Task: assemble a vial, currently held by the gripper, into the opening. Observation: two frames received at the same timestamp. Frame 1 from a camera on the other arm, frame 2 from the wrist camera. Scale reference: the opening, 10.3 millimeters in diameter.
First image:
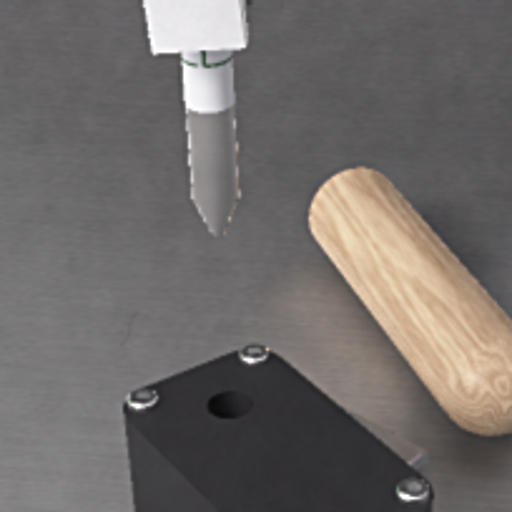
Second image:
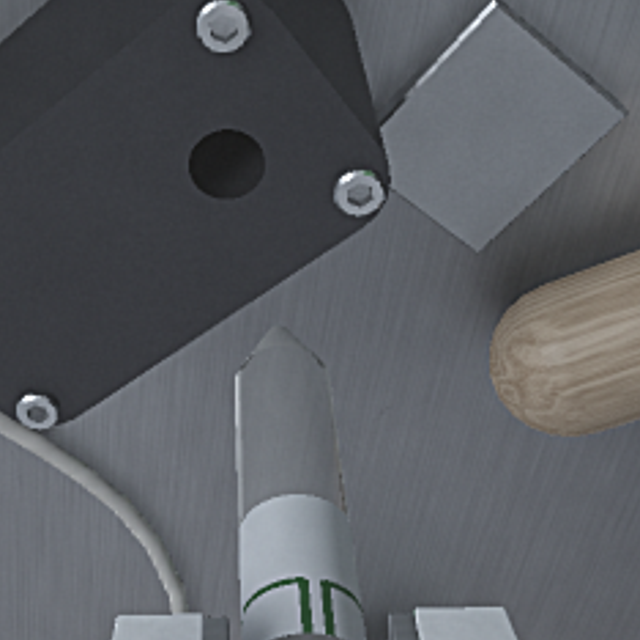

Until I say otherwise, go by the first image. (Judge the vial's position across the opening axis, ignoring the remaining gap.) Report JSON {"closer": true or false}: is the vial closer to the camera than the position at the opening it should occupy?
{"closer": false}
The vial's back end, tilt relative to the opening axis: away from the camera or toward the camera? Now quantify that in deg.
0.0 degrees
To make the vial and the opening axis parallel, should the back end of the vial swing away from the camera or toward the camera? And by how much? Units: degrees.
0.0 degrees
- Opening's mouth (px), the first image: [230, 404]
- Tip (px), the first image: [218, 233]
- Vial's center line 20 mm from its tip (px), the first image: [212, 147]
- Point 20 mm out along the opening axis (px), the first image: [225, 329]
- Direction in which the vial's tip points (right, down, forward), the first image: [0.01, 0.82, 0.57]
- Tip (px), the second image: [278, 335]
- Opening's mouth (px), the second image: [226, 165]
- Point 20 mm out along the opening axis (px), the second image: [229, 242]
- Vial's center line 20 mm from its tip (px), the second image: [288, 459]
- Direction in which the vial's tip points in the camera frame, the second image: [0.04, -0.63, 0.78]
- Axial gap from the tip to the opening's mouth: 40.7 mm
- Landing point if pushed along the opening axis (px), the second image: [264, 157]
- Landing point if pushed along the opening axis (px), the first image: [228, 391]
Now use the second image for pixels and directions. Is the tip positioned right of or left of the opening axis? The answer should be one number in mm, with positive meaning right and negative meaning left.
5.0
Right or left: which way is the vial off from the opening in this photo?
It's off to the right.
